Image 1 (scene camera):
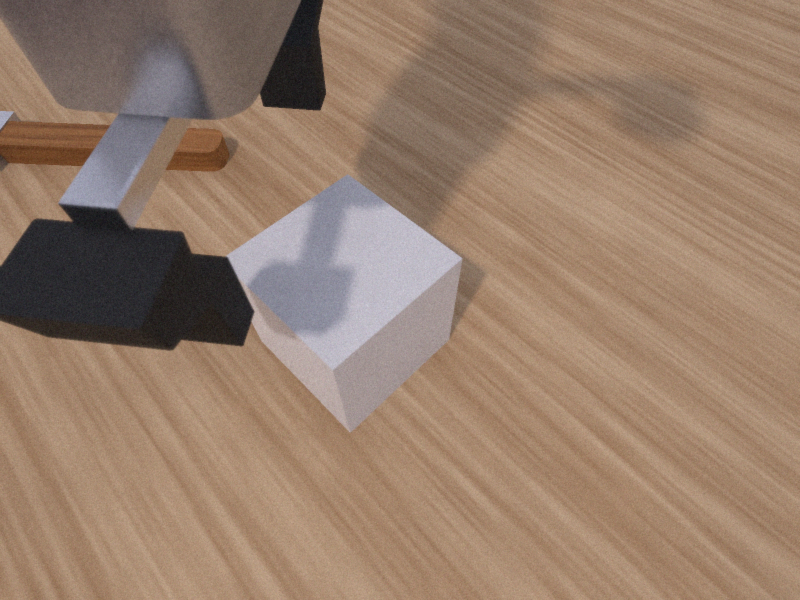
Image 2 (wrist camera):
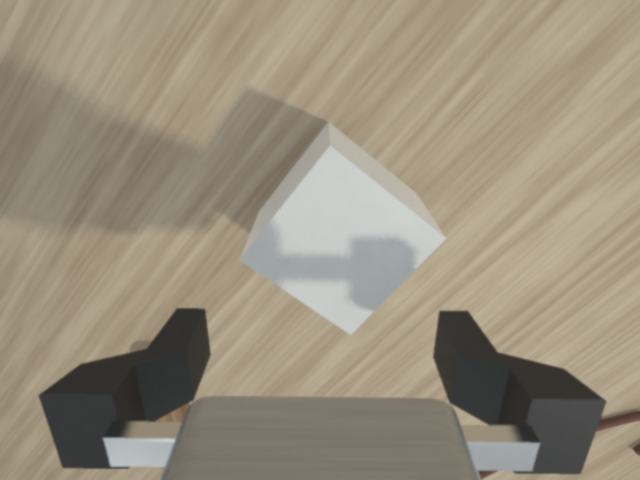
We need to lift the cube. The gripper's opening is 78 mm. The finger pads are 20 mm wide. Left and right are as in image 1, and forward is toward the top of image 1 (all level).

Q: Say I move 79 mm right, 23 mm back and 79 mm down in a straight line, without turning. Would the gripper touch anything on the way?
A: Yes
